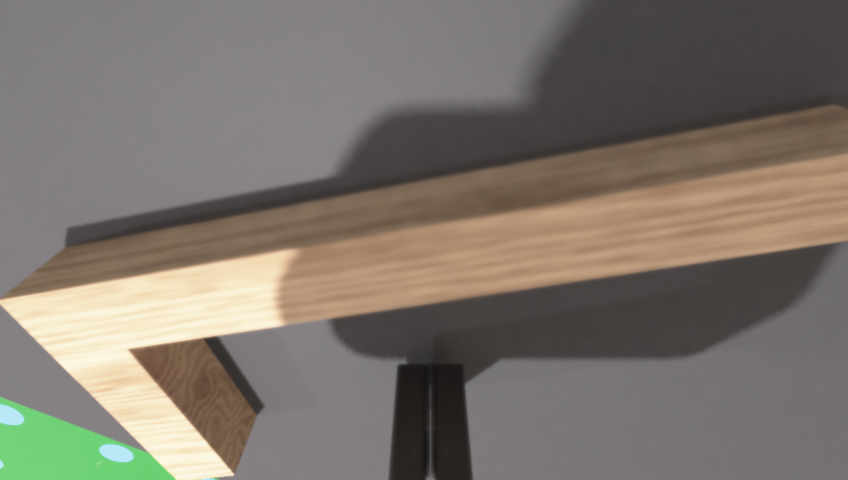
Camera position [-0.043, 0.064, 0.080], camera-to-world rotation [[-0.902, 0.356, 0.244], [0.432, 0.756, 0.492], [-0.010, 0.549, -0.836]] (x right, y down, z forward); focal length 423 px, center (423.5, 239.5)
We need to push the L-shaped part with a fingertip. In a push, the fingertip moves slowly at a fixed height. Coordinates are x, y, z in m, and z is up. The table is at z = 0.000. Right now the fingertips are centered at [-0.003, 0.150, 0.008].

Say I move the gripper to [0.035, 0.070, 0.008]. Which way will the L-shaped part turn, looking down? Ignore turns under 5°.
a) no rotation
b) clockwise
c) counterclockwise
b

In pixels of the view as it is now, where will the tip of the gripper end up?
[79, 204]
